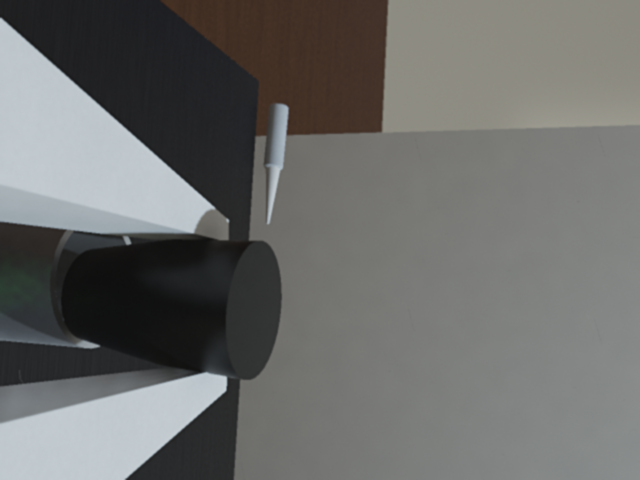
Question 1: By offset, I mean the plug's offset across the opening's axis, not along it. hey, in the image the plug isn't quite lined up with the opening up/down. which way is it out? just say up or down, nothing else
down
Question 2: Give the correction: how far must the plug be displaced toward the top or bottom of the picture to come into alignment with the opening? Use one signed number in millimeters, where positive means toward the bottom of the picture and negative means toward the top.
-2.7 mm
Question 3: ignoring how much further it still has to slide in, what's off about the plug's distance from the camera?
it's too close
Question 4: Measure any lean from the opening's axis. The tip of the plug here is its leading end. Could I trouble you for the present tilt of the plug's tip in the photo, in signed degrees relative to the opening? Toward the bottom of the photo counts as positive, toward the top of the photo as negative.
-2°
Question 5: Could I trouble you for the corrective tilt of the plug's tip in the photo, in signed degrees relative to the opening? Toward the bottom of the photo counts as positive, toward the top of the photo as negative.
+2°
